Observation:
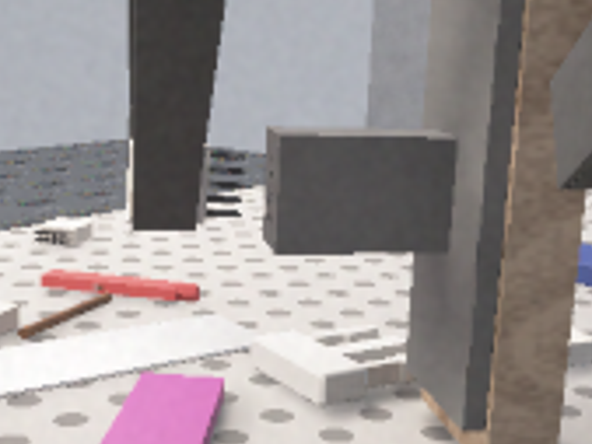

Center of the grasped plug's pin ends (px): [241, 185]
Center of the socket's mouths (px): [270, 189]
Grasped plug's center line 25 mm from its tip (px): [136, 180]
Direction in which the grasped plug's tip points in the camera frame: [0.97, 0.03, 0.24]
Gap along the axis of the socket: 7.5 mm
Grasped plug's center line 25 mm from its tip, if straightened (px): [136, 184]
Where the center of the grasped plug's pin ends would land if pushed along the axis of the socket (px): [272, 185]
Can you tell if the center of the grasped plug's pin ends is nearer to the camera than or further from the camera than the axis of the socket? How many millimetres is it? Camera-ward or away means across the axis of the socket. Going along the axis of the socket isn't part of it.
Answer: Hard to tell from this view: somewhere between 10.0 mm nearer and 10.0 mm further. A closer look or another angle would help.
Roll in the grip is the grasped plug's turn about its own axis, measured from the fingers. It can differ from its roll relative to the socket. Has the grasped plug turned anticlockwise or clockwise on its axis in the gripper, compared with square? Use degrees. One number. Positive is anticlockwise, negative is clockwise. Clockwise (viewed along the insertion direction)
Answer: 27
